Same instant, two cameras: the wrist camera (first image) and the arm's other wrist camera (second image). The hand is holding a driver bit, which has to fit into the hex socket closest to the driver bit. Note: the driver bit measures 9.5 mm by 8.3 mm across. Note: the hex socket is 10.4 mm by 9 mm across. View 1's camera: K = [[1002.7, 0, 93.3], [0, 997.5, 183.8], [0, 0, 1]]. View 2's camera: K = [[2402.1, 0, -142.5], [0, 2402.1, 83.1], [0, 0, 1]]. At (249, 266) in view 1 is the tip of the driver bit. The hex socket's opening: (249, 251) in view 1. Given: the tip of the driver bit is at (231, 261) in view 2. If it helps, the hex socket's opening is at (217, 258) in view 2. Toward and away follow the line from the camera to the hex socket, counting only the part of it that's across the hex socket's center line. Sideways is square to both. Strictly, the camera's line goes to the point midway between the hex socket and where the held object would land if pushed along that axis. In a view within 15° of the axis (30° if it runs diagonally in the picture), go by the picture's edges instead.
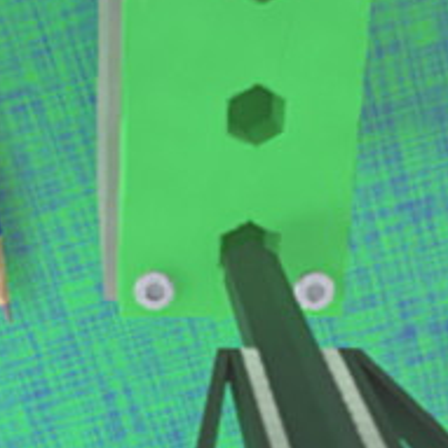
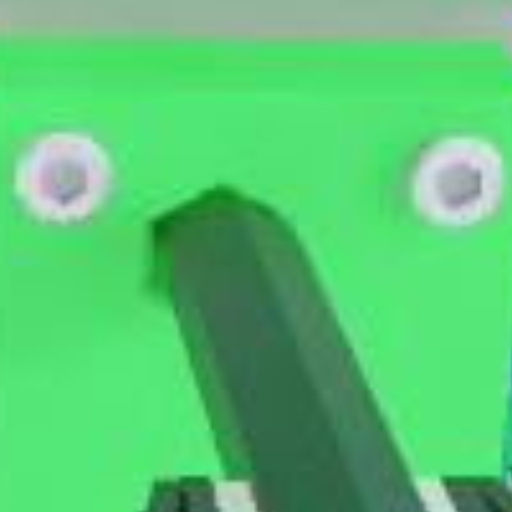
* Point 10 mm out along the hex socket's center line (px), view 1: (259, 274)
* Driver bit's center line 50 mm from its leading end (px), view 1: (314, 437)
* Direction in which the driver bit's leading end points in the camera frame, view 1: [0.00, -0.31, 0.95]
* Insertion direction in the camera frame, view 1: [-0.02, -0.29, 0.96]
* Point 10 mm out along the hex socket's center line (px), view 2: (237, 321)
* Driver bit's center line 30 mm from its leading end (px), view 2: (312, 471)
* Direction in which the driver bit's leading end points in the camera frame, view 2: [0.00, -0.31, 0.95]
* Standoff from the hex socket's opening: 3.3 mm
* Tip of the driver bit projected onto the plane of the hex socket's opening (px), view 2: (225, 241)
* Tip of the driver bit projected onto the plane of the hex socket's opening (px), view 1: (245, 258)
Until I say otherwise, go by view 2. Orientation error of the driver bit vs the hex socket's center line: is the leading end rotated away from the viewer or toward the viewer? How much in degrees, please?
Away, 1°
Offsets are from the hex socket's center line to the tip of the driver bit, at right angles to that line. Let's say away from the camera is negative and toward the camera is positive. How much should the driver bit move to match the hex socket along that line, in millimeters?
-1.0 mm
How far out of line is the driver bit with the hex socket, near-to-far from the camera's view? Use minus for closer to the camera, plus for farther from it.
-1.0 mm
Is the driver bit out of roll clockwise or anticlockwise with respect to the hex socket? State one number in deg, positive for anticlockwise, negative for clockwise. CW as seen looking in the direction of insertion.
1
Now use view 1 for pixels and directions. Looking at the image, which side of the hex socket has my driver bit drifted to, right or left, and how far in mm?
Left, 0.9 mm
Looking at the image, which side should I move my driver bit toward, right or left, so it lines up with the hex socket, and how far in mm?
Right, 0.9 mm
